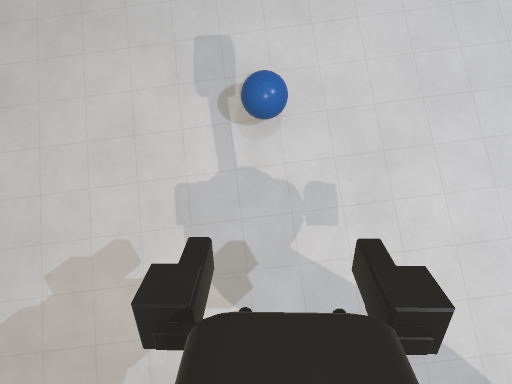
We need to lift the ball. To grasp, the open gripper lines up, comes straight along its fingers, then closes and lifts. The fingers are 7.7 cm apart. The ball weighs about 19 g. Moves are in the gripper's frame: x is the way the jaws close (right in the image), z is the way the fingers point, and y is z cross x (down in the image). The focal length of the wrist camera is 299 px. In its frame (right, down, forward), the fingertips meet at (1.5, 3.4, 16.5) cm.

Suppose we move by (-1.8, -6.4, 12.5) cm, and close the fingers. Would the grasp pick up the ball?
Yes
